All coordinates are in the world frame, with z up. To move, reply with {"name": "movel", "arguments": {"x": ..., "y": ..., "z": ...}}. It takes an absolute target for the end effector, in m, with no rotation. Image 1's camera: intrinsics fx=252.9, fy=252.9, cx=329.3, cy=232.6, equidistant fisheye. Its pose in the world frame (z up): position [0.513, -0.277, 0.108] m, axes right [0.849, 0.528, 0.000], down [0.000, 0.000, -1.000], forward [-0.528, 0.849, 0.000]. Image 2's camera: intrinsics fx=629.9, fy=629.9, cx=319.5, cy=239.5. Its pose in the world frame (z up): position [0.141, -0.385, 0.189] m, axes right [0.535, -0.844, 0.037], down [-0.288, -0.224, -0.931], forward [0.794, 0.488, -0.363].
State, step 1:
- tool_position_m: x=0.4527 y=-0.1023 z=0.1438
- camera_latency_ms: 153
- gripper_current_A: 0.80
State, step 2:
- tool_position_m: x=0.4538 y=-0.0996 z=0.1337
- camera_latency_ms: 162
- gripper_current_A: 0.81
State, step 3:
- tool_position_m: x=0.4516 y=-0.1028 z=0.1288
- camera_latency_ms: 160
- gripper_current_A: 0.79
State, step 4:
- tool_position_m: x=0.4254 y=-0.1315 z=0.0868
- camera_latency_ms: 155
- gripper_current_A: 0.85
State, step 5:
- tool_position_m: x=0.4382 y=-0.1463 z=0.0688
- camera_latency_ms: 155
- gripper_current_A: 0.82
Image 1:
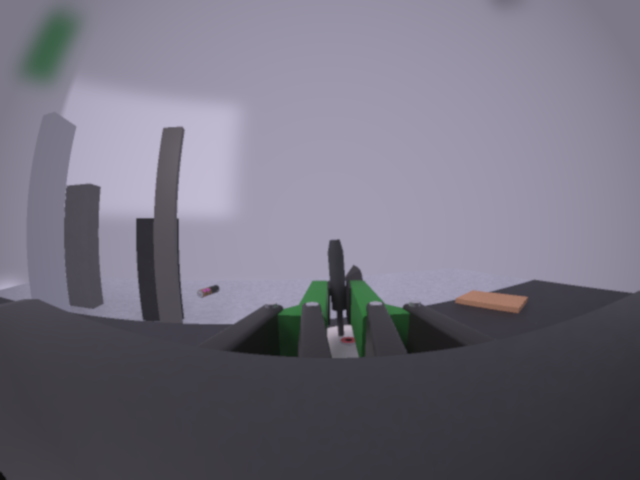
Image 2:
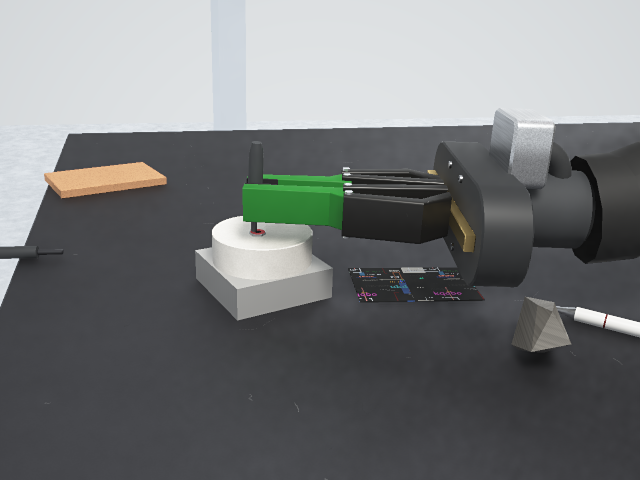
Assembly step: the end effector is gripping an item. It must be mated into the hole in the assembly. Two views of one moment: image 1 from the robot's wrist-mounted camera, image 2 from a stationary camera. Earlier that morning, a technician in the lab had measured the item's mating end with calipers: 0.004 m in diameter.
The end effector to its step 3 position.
{"name": "movel", "arguments": {"x": 0.4516, "y": -0.1028, "z": 0.1288}}
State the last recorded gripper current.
0.82 A
